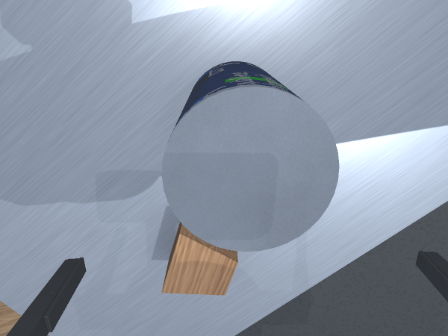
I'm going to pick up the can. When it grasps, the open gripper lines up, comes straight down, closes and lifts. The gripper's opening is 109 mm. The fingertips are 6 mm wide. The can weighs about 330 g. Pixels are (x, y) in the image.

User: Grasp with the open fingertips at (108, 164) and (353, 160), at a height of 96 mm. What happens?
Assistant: It's held firmly, and lifts cleanly.
